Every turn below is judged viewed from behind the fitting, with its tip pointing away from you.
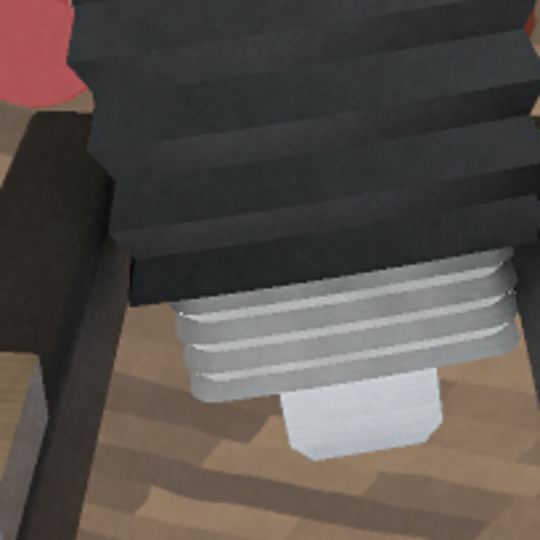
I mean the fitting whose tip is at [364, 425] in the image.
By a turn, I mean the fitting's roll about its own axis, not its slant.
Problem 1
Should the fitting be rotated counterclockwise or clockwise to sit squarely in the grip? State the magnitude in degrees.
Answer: 6° clockwise
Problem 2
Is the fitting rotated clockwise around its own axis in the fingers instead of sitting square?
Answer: no
